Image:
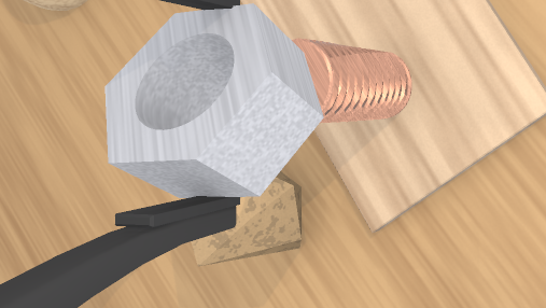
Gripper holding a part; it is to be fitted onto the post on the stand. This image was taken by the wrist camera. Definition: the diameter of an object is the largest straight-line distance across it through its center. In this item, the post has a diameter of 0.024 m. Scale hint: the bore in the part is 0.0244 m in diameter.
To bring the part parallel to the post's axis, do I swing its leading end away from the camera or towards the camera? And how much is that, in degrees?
1° away

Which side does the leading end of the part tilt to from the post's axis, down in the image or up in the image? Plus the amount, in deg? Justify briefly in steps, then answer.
Leading end at [245, 123]
20 mm back along its center line: [185, 80]
If it were straight, that would be at [176, 126]
The difference has a component of 45.5 px up in the image
At about 4.67 px/mm, that's 45.5 / 4.67 = 9.7 mm
Its tail end leans asin(9.7 / 20) = 29° that way, so its leading end points down in the image
Answer: 29° down
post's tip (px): [295, 81]
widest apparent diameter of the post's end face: 80 px
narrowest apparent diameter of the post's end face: 67 px
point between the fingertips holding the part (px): [225, 102]
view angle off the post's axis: 38°

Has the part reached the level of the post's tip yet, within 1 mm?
no
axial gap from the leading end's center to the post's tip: 19.1 mm
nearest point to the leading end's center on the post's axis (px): [244, 78]
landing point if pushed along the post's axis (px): [296, 120]
